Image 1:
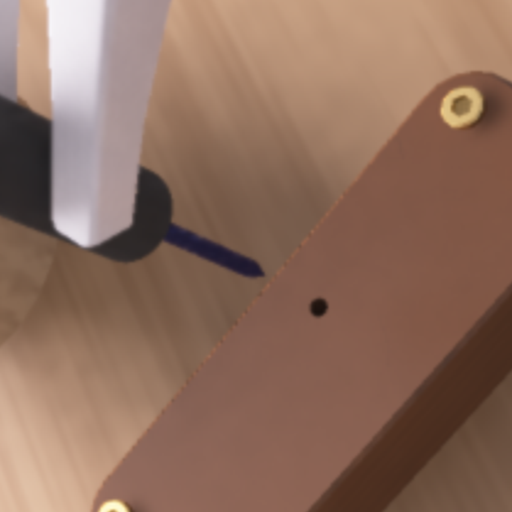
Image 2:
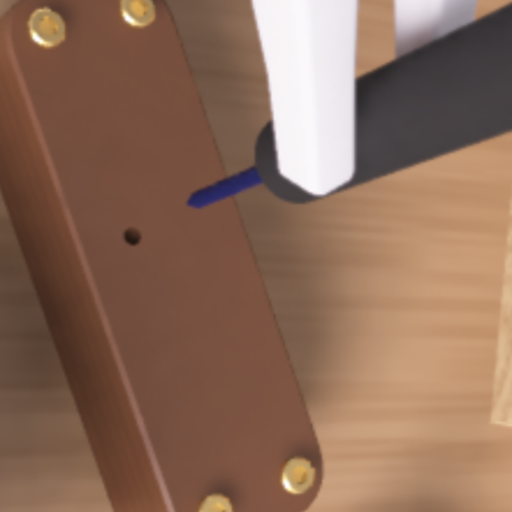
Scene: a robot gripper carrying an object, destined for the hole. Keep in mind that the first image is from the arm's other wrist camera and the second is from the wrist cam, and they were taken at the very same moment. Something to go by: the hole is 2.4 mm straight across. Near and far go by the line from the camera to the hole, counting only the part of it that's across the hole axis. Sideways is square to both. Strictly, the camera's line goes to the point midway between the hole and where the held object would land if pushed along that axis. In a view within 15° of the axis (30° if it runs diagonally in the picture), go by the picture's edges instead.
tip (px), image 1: (264, 274)
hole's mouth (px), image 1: (318, 307)
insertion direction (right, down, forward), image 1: [0.57, 0.15, 0.81]
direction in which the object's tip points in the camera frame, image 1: [0.59, 0.17, 0.79]
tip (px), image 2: (187, 204)
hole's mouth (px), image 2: (132, 236)
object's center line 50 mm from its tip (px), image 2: (412, 110)
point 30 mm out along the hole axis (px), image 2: (235, 193)
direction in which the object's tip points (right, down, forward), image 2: [-0.51, 0.12, 0.85]
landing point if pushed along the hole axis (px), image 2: (131, 227)
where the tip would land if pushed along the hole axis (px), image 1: (326, 302)
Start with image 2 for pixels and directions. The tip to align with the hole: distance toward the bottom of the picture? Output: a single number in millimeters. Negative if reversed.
1
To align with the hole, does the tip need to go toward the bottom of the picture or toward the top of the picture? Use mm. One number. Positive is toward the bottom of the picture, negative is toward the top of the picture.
1
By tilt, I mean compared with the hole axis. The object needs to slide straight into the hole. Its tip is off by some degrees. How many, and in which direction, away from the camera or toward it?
1.8 degrees, away from the camera.
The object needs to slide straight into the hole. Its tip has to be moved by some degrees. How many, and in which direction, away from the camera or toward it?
1.8 degrees, toward the camera.
